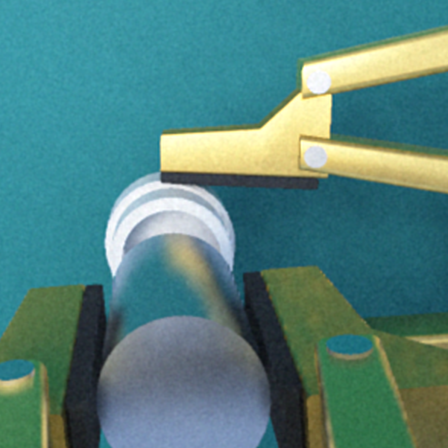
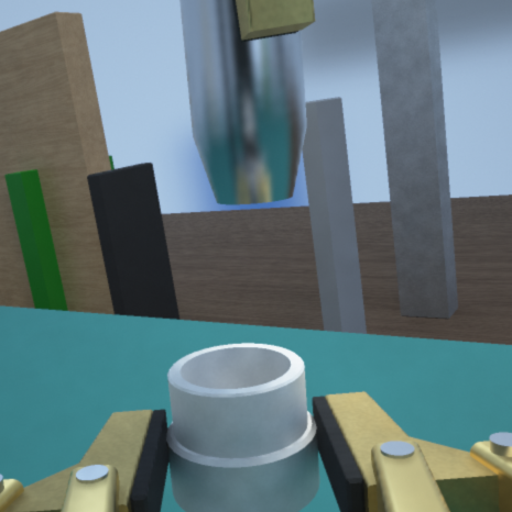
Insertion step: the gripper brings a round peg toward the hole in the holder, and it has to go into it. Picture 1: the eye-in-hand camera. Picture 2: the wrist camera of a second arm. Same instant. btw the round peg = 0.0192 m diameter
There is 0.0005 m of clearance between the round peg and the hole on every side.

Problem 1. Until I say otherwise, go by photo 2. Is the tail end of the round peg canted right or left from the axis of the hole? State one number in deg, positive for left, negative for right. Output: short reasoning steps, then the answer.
Tip at [254, 199]
20 mm back along its center line: [245, 79]
If it were straight, that would be at [245, 79]
The difference has a component of 0.0 px left
At about 6.06 px/mm, that's 0.0 / 6.06 = 0.0 mm
Its tail end leans asin(0.0 / 20) = 0° that way
=> 0

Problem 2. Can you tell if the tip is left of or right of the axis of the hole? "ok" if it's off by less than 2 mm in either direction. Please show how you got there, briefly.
Tip at [254, 199], hole at [235, 366]
Gap along the axis ≈ 29.9 mm
Pushed straight in, it lands at [267, 361]
Its miss has a component of 32.1 px right
Scale that way ≈ 5.5 px/mm
Offset = 32.1 / 5.5 = 5.8 mm
=> Right

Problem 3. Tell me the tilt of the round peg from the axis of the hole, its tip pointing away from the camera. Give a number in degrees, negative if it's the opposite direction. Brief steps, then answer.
If it were straight, the round peg would be seen about 83° from end-on
It's seen about 83° from end-on
Its tail end leans 83 - 83 = 0°
=> 0

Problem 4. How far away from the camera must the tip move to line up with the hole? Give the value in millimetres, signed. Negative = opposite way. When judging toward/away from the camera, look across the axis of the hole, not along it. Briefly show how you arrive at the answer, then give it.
Photo 2: tip at [254, 199], hole at [235, 366]
Photo 1: tip at [171, 273], hole at [171, 259]
Let g be the gap along the axis, d the offset away from photo 2's camera, and s the offset to the right in photo 2
s ≈ 5.8 mm
In photo 2 it looks 28.2 mm out along the axis: 0.93 g + 0.37 d - 0.01 s = 28.2
In photo 1 it looks -0.2 mm across the axis (right is positive): -0.99 d + 0.15 s = -0.2
Solving: g = 30.0 mm, d = 1.1 mm
=> -1.1
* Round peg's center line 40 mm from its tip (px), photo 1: [180, 367]
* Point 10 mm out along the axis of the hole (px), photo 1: [172, 273]
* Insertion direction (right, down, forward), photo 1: [0.03, -0.09, 1.00]
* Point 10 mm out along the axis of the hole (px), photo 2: [230, 313]
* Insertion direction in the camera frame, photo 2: [0.09, 0.97, 0.22]
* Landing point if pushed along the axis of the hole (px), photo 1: [168, 230]

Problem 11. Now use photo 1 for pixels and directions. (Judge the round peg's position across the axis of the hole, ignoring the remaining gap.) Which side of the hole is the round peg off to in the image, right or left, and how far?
Left, 0.7 mm

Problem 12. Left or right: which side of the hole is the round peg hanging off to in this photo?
left
